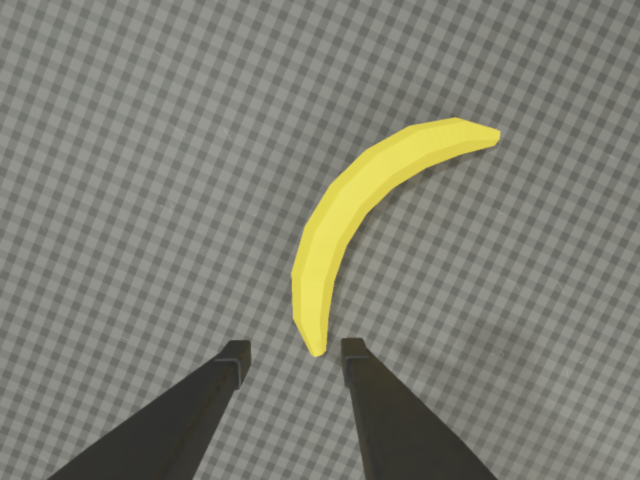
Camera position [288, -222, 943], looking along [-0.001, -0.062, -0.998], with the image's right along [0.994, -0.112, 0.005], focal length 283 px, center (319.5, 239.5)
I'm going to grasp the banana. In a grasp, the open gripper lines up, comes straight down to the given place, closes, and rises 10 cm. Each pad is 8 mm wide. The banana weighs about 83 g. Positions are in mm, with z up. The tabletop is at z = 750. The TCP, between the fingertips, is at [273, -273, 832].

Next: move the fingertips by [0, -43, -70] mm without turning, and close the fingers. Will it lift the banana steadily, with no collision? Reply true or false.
false

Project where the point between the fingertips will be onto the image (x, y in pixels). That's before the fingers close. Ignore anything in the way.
[311, 366]

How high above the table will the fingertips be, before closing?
12 mm

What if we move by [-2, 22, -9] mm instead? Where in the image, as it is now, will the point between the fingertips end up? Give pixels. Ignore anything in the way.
[287, 292]

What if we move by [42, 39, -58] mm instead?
[366, 236]

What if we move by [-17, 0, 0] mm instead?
[255, 356]

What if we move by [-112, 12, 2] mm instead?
[9, 357]

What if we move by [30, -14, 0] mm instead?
[373, 377]

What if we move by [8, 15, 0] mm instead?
[312, 313]

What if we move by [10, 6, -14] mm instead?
[319, 323]

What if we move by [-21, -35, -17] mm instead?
[264, 412]
